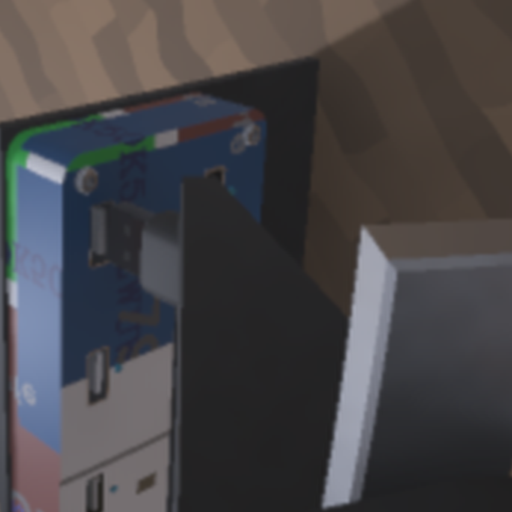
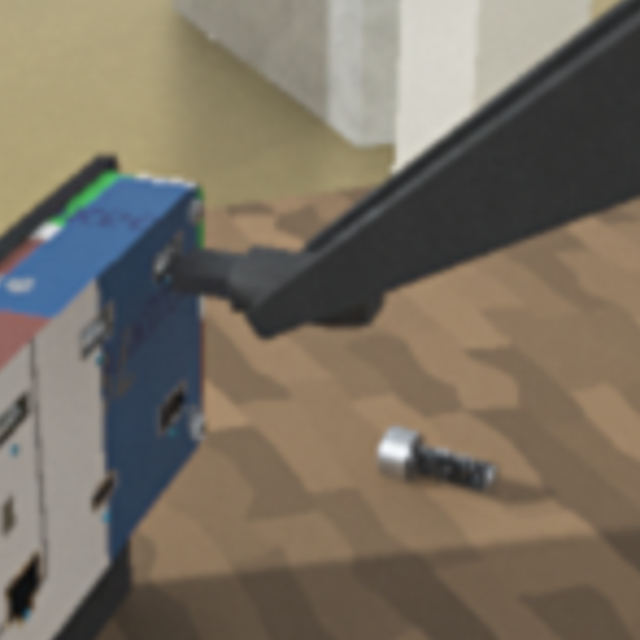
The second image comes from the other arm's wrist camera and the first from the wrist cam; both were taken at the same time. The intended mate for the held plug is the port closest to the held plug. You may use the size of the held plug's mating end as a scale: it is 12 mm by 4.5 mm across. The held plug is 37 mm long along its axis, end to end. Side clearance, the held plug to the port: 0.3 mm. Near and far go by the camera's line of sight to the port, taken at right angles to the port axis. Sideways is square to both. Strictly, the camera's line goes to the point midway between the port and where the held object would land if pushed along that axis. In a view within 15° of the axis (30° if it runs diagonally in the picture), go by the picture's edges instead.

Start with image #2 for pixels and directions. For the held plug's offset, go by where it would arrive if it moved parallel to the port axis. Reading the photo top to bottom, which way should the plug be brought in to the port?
Toward the top
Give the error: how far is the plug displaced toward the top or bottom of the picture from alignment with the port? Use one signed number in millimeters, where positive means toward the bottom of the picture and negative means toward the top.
+1.6 mm
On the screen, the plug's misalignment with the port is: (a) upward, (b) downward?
(b) downward
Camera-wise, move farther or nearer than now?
Nearer
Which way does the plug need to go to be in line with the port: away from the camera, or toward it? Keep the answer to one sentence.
It needs to go toward the camera.
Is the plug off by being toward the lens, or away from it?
Away from the lens, 1.6 mm.
